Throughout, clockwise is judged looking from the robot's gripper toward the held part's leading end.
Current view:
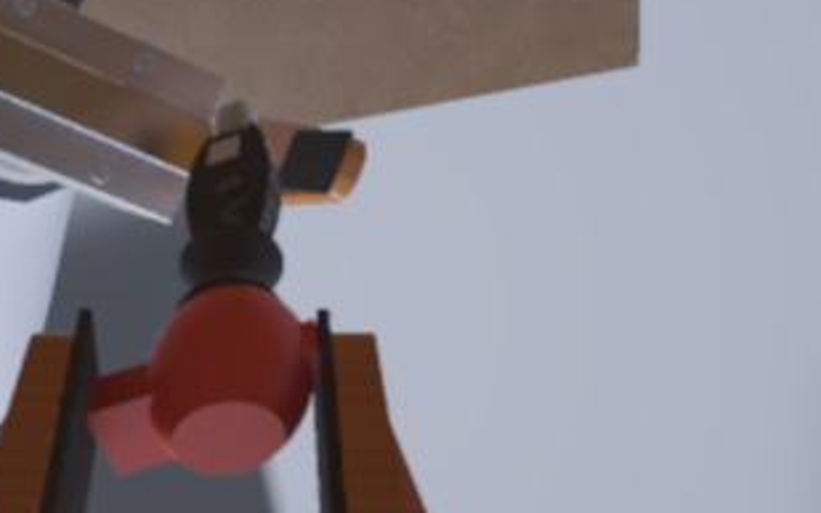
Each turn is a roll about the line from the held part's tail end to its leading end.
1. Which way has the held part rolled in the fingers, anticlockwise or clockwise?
Anticlockwise
